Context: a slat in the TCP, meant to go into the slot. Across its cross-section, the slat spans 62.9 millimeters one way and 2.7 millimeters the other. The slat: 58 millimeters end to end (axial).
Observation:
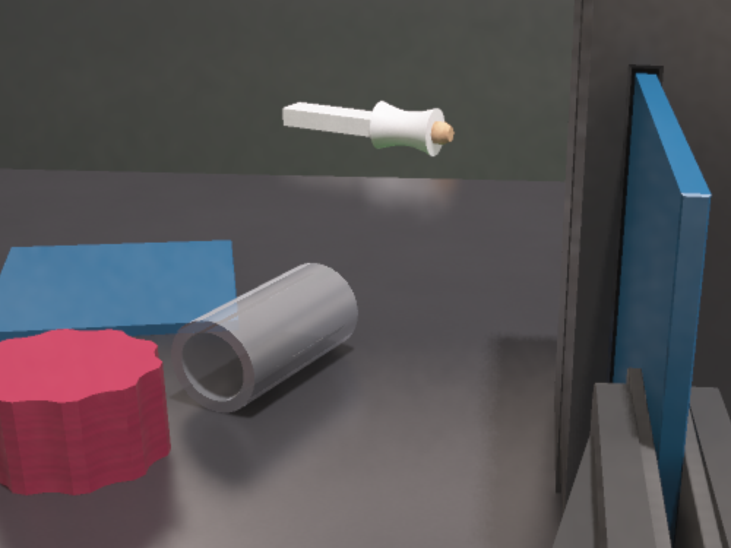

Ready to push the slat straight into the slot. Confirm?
Yes. It's lined up and straight, so guide it straight in.
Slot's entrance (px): [628, 298]
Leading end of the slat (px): [628, 299]
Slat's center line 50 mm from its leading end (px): [659, 466]
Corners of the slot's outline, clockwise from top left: [631, 68], [659, 69], [625, 494], [601, 494]
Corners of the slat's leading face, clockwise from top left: [635, 73], [655, 74], [622, 493], [605, 492]
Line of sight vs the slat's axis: 21 degrees
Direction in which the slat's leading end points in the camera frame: [-0.02, -0.43, 0.90]

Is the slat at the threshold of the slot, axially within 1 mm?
Yes
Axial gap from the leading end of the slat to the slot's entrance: 0.5 mm
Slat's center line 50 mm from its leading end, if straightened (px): [657, 465]
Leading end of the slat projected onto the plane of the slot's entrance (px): [628, 298]
